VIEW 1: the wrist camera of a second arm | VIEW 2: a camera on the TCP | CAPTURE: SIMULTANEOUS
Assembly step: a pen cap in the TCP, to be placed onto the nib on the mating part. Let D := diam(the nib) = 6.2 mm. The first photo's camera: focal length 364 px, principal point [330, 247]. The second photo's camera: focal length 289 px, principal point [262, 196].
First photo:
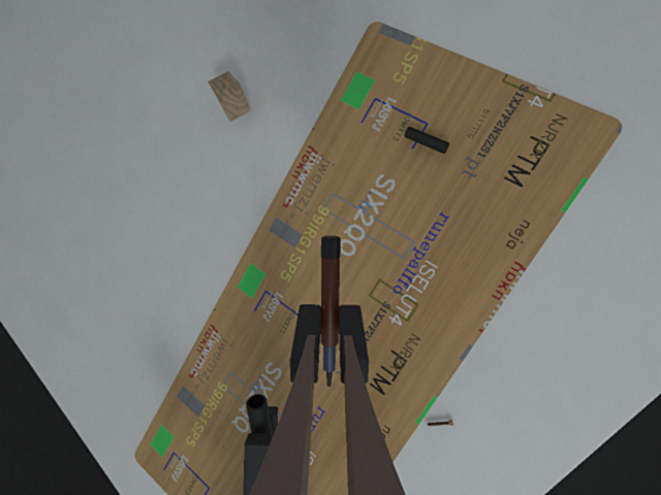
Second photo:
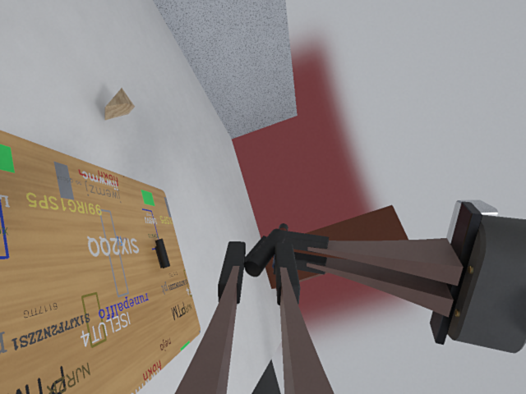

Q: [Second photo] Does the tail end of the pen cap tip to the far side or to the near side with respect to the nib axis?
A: Far side
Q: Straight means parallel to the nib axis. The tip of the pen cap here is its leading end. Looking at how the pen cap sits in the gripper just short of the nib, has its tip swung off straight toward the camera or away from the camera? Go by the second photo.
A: Its tip has swung 5° toward the camera.
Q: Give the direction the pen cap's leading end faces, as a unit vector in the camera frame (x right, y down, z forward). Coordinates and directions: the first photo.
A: [-0.03, -0.90, -0.44]
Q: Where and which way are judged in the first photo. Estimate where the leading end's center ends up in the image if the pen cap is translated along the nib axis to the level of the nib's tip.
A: [255, 388]
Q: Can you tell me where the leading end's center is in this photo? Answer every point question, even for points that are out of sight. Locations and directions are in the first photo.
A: [256, 401]
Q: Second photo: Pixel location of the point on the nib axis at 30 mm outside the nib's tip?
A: [268, 303]
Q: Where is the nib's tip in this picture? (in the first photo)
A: [329, 385]
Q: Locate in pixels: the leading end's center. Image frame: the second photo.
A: [278, 235]
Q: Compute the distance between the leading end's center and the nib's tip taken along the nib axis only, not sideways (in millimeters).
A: 7 mm
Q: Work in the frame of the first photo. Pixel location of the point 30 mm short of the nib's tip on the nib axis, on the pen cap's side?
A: [328, 440]
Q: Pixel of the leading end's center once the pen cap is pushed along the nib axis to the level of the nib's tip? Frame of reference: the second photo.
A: [279, 230]
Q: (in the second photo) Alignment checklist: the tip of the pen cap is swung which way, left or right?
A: right
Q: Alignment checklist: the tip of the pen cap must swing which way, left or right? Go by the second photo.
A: left
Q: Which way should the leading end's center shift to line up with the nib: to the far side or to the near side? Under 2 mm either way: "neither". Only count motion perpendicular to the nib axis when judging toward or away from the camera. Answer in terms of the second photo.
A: Far side
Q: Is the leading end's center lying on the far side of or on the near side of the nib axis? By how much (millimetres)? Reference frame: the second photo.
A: Near side, 34 mm
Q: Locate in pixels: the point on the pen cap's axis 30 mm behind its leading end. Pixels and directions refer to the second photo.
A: [258, 261]
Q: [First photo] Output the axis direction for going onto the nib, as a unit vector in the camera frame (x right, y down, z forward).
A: [0.01, -0.98, -0.19]
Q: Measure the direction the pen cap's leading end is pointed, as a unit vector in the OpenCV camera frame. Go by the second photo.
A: [0.41, -0.37, 0.83]
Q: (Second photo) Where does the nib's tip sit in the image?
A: [274, 273]
